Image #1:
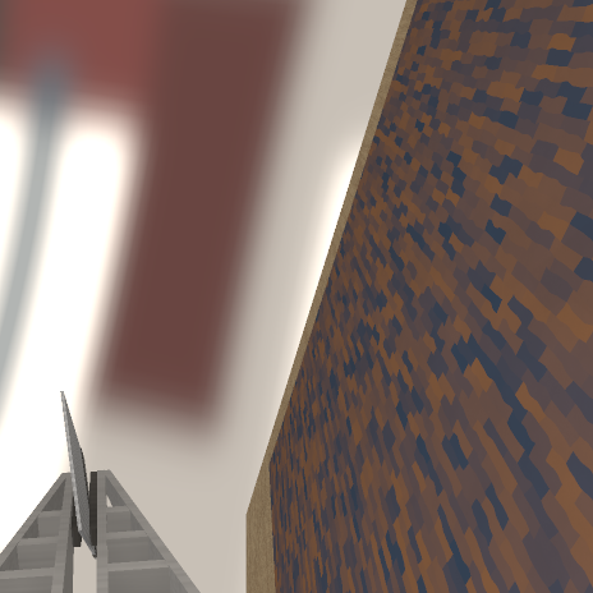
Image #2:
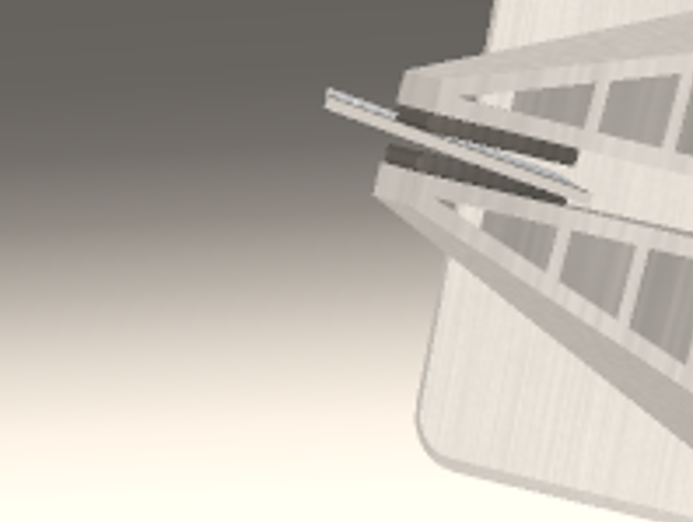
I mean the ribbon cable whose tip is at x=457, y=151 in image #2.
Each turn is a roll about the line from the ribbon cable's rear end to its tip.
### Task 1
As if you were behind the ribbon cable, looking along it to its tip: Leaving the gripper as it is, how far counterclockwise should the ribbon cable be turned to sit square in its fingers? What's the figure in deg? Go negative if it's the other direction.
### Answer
-6
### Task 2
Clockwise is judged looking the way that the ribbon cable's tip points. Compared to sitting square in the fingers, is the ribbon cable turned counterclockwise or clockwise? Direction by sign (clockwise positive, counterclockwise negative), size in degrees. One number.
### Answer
-6
